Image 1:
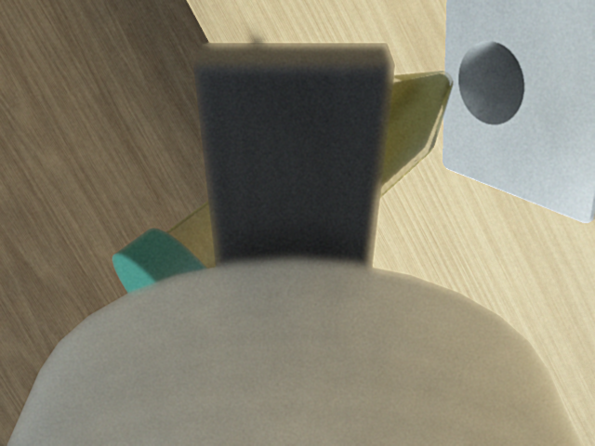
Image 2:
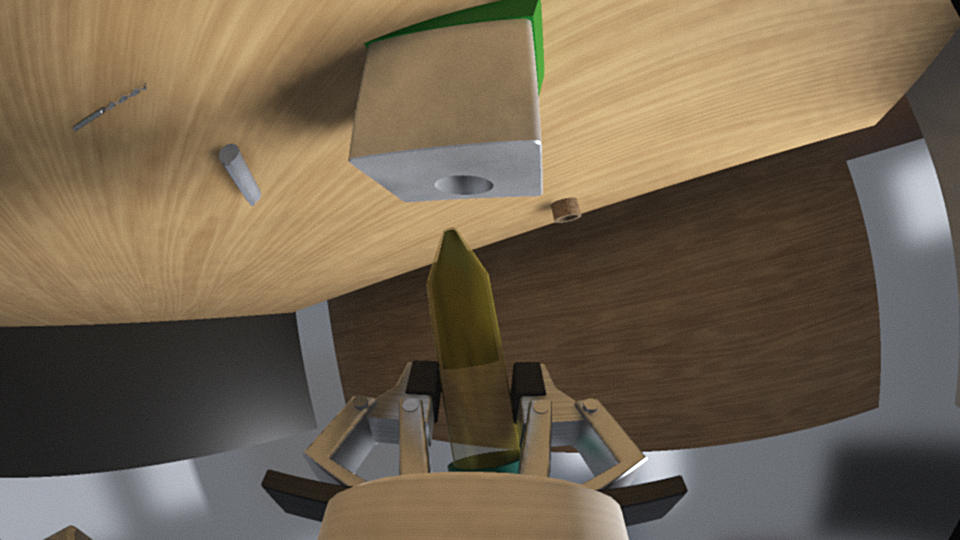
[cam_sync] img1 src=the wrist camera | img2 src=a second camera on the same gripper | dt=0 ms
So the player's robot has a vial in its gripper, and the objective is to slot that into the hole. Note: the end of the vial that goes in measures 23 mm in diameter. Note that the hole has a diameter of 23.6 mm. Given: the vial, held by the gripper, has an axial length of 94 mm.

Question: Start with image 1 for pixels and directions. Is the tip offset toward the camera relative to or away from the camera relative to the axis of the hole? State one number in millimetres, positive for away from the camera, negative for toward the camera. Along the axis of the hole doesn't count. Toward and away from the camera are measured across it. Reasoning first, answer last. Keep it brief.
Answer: Image 1: tip at (443, 80), hole at (489, 83)
Image 2: tip at (449, 230), hole at (464, 185)
Let g be the gap along the axis, d the offset away from image 1's camera, and s the offset downward in image 1
s ≈ -4.4 mm
In image 1 it looks 10.6 mm out along the axis: 0.68 g + 0.73 d + 0.01 s = 10.6
In image 2 it looks 17.6 mm out along the axis: 0.94 g + 0.27 d - 0.19 s = 17.6
Solving: g = 18.6 mm, d = -2.8 mm
Answer: -2.8
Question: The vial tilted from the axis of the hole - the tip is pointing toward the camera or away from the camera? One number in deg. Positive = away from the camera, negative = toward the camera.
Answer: 6
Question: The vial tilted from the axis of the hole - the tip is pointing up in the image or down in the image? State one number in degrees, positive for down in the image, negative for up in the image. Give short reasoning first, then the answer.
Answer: Tip at (443, 80)
20 mm back along its center line: (398, 118)
If it were straight, that would be at (383, 98)
The difference has a component of 23.1 px down in the image
At about 4.11 px/mm, that's 23.1 / 4.11 = 5.6 mm
Its rear end leans asin(5.6 / 20) = 16° that way, so its tip points up in the image
Answer: -16
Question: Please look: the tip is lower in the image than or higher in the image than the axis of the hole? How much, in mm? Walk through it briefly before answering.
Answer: Tip at (443, 80), hole at (489, 83)
Gap along the axis ≈ 18.5 mm
Pushed straight in, it lands at (493, 66)
Its miss has a component of 15.9 px up in the image
Scale that way ≈ 3.64 px/mm
Offset = 15.9 / 3.64 = 4.4 mm
Answer: 4.4 mm higher
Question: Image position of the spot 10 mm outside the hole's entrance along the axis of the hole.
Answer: (463, 91)
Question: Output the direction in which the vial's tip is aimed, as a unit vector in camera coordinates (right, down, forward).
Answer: [0.68, -0.57, 0.46]
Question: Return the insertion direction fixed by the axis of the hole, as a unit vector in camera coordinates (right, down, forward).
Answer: [0.85, -0.32, 0.42]
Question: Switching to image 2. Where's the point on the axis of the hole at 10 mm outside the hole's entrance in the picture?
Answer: (463, 209)
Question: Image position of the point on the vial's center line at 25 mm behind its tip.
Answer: (459, 291)
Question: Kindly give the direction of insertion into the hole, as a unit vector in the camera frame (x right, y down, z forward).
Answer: [0.01, -1.00, 0.10]
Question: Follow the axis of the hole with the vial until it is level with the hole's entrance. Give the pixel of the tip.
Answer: (451, 185)
